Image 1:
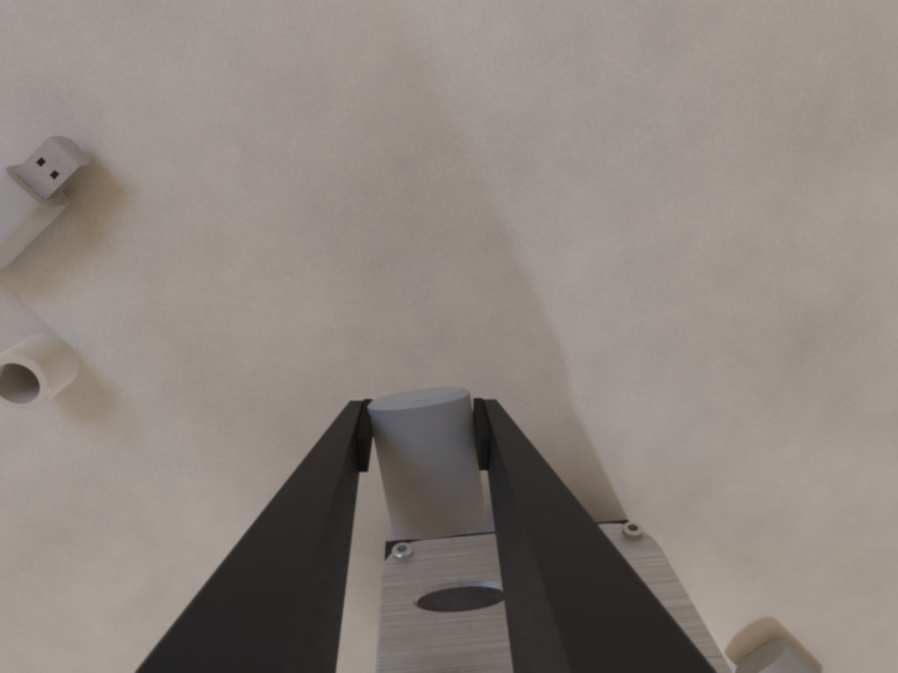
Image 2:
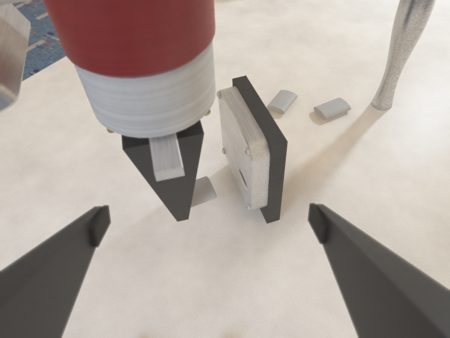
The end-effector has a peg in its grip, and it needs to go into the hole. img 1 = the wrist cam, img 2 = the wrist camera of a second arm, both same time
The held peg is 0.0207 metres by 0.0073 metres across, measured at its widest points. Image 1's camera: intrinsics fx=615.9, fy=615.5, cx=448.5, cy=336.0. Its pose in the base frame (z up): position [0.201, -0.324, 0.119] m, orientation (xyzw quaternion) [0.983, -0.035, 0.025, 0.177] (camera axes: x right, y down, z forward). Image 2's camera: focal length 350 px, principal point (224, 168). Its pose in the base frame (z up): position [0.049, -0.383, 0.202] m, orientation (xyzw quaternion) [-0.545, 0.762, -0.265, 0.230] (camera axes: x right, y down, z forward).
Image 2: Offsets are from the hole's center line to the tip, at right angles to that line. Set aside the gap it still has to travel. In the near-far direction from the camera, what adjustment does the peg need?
Move it farther from the camera.
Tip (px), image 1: (440, 530)
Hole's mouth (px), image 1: (461, 595)
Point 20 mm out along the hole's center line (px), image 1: (456, 526)
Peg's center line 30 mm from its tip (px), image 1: (419, 405)
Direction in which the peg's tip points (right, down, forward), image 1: [0.13, 0.94, 0.33]
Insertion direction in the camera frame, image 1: [0.06, 0.94, 0.35]
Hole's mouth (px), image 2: (242, 178)
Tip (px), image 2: (212, 186)
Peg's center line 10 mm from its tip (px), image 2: (199, 191)
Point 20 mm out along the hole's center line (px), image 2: (216, 185)
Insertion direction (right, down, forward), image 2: [0.95, -0.27, 0.15]
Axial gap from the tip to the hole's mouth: 24 mm
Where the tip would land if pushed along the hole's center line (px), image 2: (243, 177)
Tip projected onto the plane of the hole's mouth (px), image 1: (446, 615)
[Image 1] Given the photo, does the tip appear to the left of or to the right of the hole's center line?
Left
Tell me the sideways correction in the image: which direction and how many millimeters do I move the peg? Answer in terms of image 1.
Right, 4 mm
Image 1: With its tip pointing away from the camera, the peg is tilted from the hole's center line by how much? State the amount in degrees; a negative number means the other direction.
-1.5
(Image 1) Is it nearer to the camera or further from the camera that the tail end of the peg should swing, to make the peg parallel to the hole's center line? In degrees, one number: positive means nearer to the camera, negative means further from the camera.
+1.5
